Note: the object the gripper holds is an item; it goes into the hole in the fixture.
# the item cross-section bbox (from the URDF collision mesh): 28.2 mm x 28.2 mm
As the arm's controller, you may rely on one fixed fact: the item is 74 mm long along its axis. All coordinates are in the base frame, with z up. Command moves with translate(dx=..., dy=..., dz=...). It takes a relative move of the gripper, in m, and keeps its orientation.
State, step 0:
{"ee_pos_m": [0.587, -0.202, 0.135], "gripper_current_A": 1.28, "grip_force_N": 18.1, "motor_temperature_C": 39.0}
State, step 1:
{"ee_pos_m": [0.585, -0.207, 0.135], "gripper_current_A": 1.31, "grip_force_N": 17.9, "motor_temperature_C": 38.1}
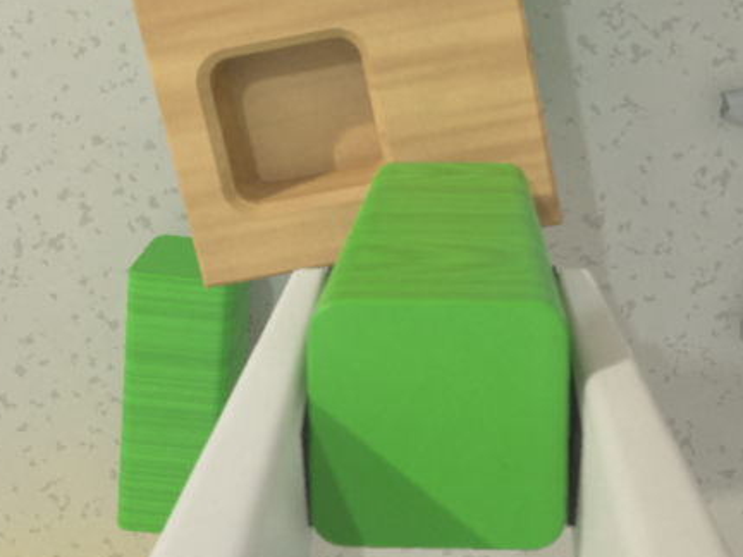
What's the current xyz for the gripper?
[0.585, -0.207, 0.135]
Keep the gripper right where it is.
translate(dx=0.000, dy=0.000, dz=0.000)
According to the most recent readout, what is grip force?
17.9 N
